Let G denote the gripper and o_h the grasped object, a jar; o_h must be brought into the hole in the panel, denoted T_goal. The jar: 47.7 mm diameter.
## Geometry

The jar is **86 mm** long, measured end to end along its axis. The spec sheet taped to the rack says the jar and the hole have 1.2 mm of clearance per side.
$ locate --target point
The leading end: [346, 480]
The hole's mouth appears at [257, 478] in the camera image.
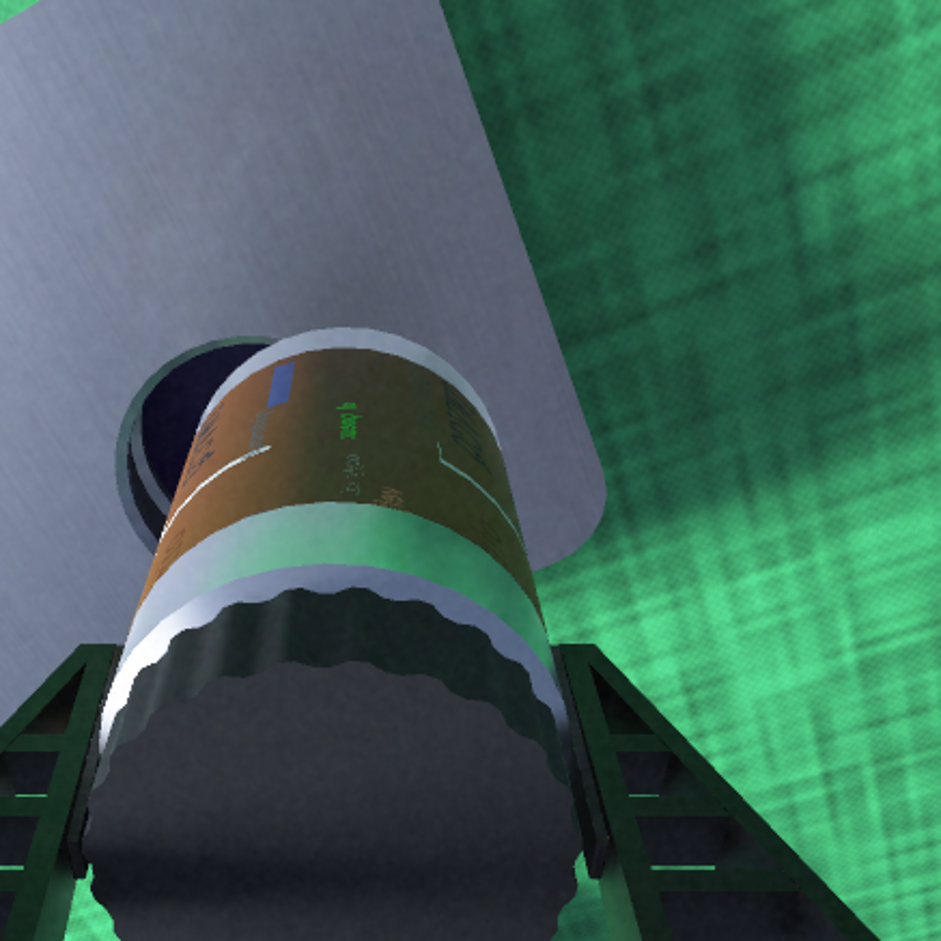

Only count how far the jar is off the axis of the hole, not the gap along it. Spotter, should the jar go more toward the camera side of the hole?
No
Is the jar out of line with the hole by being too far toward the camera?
Yes
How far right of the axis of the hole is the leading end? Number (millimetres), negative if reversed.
15
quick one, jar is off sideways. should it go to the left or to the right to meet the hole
to the left
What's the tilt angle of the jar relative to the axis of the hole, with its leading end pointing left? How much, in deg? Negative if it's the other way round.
-1
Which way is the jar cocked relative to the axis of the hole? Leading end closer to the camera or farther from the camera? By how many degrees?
1 deg farther
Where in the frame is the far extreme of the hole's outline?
[251, 592]
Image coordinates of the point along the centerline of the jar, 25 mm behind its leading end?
[343, 556]
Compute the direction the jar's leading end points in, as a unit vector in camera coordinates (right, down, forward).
[0.02, -0.58, 0.81]
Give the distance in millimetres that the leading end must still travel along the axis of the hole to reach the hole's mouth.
38 mm
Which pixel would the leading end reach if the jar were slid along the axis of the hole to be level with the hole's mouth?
[345, 391]
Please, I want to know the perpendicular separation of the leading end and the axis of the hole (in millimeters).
24
